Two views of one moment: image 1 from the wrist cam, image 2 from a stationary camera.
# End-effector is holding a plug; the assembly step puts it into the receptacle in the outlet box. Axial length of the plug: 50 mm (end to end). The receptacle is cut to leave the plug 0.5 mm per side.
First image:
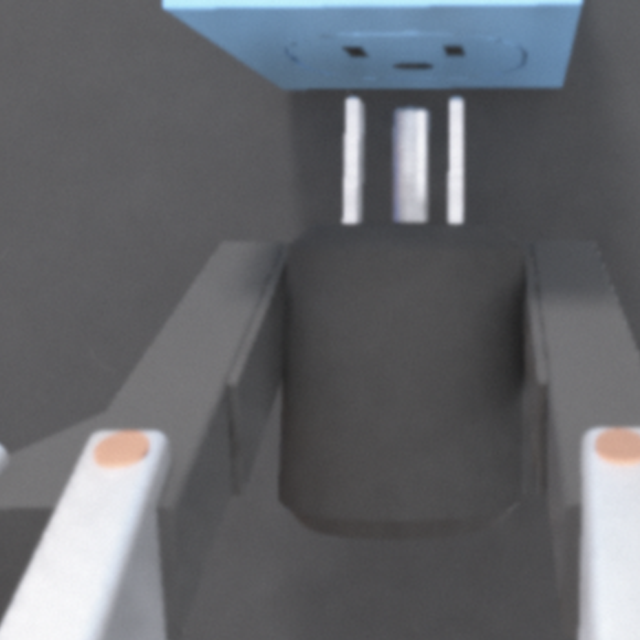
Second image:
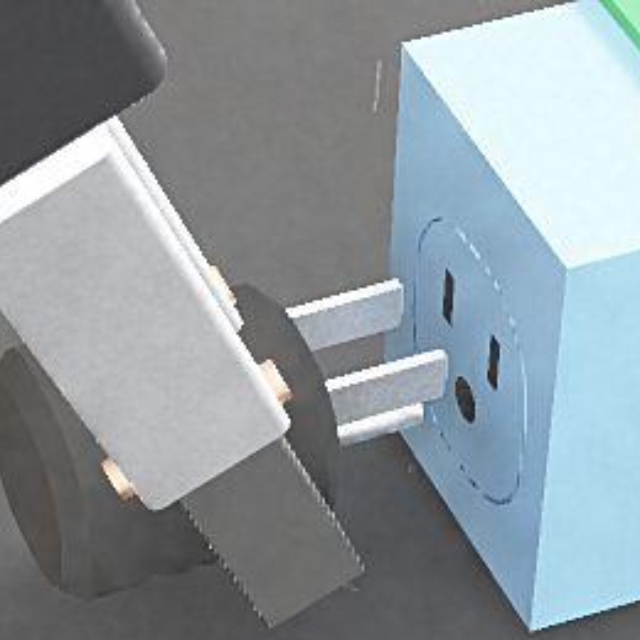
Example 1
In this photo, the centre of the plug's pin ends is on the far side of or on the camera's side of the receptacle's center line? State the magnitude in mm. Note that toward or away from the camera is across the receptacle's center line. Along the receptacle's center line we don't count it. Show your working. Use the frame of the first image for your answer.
The first image: tip at [408, 104], receptacle at [409, 58]
The second image: tip at [421, 368], receptacle at [468, 362]
Let g be the gap along the axis, d the offset away from the first image's camera, and s the offset to the right in the first image
s ≈ 0.0 mm
In the first image it looks 6.0 mm out along the axis: 0.98 g + 0.18 d = 6.0
In the second image it looks -0.8 mm across the axis (down is positive): 0.64 d + 0.77 s = -0.8
Solving: g = 6.4 mm, d = -1.2 mm
So: camera's side, 1.2 mm

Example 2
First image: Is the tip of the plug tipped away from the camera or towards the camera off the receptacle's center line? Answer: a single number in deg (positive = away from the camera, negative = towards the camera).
-2
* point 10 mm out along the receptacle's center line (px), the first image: [408, 133]
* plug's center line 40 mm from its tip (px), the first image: [403, 426]
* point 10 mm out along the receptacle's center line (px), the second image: [391, 383]
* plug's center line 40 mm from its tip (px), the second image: [104, 458]
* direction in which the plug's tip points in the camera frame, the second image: [0.93, -0.29, 0.23]
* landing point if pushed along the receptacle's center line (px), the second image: [469, 355]
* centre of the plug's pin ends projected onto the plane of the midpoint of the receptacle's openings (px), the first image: [409, 56]
